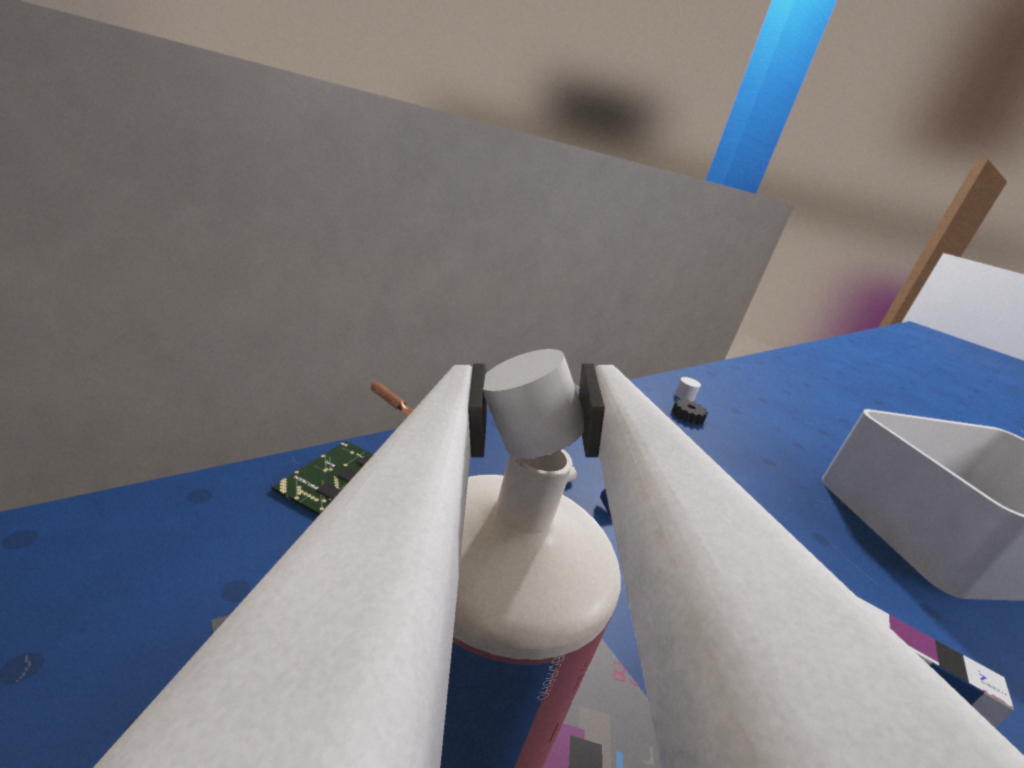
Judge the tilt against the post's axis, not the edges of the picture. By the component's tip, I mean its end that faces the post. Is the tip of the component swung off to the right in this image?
Yes.
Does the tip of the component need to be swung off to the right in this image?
No.
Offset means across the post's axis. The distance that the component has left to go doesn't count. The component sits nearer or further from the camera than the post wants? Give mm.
Nearer, 1.0 mm.
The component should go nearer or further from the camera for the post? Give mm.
Further, 1.0 mm.
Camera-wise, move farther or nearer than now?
Farther
